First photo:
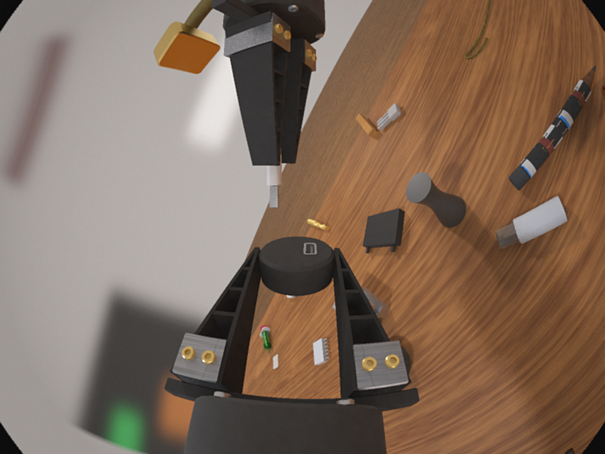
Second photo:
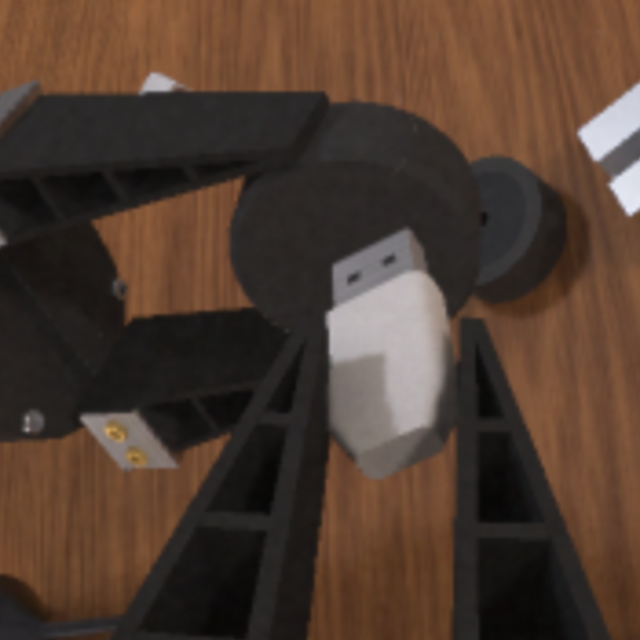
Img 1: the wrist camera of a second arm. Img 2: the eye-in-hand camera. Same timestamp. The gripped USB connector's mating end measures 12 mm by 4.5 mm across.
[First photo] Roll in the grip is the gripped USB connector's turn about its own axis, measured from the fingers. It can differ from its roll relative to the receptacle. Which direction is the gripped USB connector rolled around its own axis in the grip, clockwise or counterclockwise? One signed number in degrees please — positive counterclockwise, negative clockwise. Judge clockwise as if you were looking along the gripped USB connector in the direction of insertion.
28
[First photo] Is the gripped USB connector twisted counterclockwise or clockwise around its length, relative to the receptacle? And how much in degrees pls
Counterclockwise, 4°
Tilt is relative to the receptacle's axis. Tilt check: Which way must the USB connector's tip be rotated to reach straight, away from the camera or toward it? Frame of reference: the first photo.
The tip must be rotated 8° away from the camera.
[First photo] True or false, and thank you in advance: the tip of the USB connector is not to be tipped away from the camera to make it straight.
False
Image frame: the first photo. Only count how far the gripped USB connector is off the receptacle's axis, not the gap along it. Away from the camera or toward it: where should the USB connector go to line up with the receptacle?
Toward it
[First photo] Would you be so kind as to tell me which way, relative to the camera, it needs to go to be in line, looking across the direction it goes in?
Toward the camera
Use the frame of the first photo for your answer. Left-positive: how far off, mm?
20 mm
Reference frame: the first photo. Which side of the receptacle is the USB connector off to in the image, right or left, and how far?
Left, 20 mm
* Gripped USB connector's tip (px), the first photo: (274, 206)
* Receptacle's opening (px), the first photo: (310, 248)
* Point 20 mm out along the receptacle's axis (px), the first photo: (310, 213)
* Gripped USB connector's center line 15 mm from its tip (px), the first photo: (274, 179)
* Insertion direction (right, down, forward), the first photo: [0.00, 0.94, 0.34]
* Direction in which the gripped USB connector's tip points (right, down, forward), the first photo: [-0.01, 0.98, 0.21]
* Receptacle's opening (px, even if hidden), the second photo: (381, 292)
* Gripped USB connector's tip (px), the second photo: (377, 257)
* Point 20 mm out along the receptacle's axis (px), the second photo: (373, 374)
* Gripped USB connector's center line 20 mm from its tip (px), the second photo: (387, 348)
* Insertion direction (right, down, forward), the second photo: [0.04, -0.57, 0.82]
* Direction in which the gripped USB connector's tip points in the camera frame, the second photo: [-0.09, -0.53, 0.84]
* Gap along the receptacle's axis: 21 mm
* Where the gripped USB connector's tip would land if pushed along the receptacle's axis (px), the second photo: (386, 174)
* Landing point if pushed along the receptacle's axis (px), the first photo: (276, 240)
